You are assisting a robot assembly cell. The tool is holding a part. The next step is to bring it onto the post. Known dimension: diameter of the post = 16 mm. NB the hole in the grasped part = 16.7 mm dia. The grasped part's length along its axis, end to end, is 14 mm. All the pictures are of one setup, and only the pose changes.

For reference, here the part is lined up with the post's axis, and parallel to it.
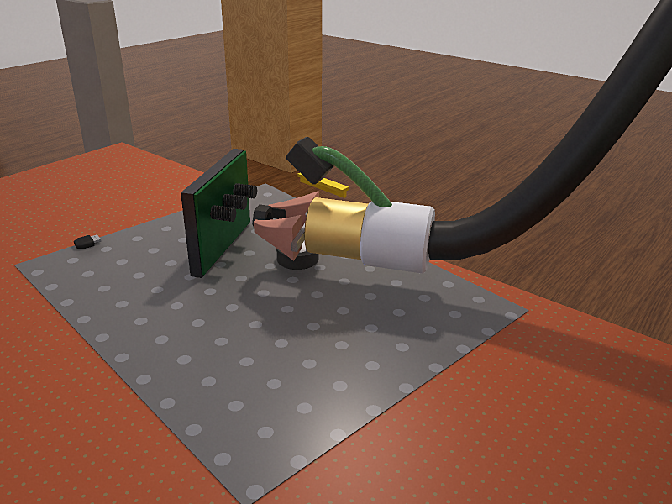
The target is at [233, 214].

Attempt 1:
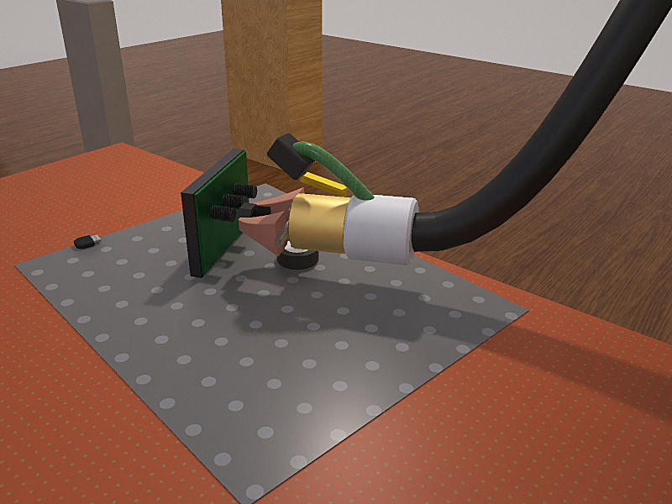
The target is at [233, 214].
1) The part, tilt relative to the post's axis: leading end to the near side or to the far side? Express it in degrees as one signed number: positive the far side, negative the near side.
0
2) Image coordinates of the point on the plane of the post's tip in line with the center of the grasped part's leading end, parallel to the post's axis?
[233, 214]

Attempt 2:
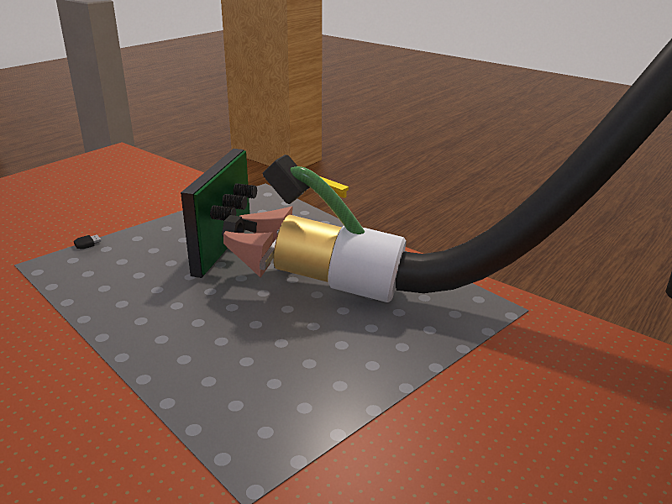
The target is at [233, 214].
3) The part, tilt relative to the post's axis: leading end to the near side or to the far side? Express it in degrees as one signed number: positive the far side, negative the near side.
1
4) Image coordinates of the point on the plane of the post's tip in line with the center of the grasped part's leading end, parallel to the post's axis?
[226, 228]

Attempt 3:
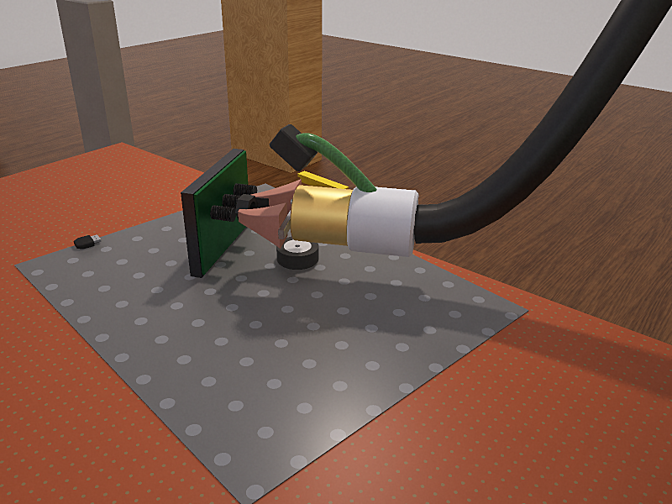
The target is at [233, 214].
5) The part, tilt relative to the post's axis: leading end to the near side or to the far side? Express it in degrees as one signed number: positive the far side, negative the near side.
3
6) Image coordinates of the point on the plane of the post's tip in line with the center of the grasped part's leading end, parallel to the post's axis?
[232, 206]

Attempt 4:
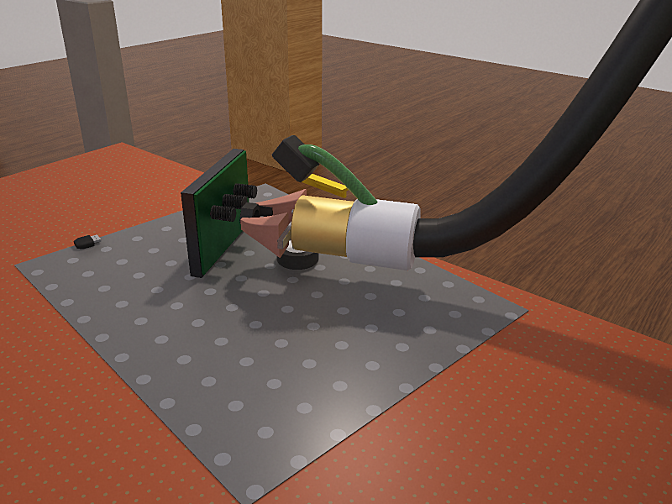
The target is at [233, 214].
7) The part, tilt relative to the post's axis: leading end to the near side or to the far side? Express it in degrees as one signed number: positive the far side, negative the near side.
0
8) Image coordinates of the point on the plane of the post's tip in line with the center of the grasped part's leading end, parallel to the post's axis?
[234, 214]

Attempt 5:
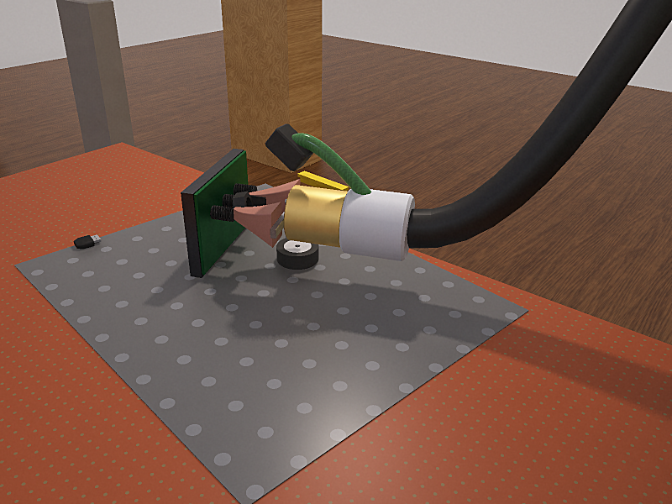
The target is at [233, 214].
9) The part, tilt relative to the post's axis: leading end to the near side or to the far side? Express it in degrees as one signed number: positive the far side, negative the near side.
0
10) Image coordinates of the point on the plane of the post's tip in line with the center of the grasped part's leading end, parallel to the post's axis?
[232, 206]
